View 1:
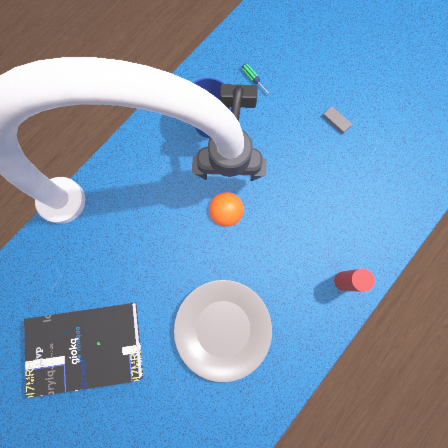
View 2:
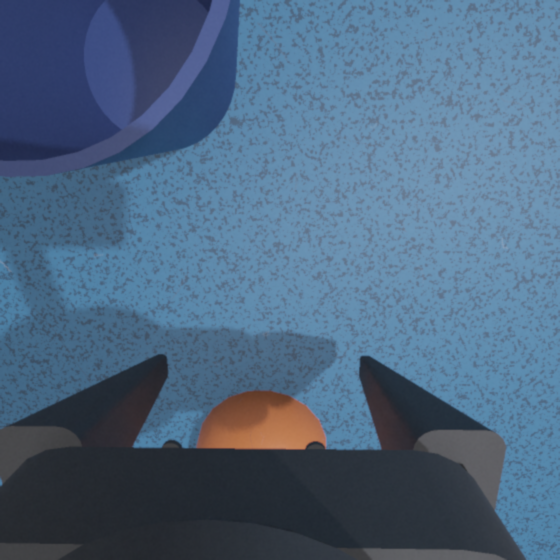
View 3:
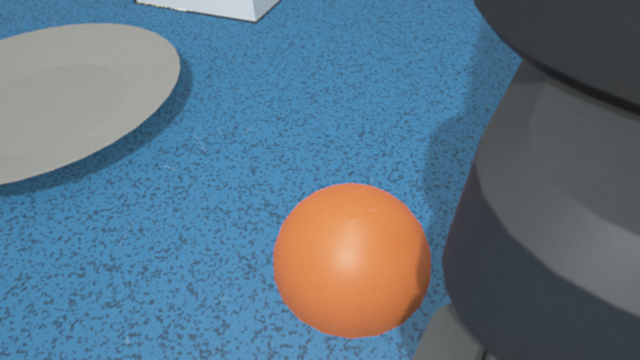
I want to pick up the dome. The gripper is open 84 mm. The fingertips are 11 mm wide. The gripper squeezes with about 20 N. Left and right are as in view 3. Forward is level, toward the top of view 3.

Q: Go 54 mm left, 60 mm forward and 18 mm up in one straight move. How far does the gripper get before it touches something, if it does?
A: All the way
